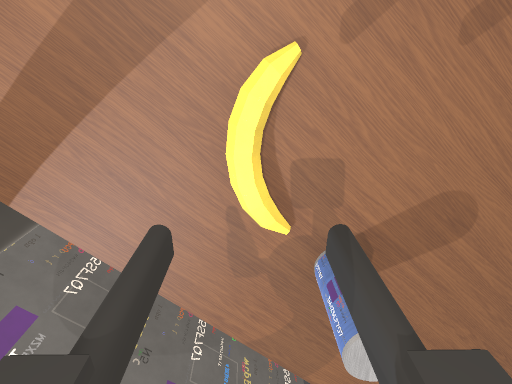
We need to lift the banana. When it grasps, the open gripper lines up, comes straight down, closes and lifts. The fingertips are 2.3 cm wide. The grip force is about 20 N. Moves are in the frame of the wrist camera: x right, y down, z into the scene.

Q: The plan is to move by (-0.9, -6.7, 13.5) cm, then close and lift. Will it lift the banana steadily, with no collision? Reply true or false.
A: true

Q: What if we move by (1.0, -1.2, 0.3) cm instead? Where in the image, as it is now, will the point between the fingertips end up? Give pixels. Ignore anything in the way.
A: (268, 218)

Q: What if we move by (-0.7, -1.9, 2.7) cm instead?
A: (240, 203)

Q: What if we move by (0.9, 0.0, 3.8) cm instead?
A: (265, 231)

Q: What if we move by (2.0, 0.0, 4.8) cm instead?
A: (280, 229)
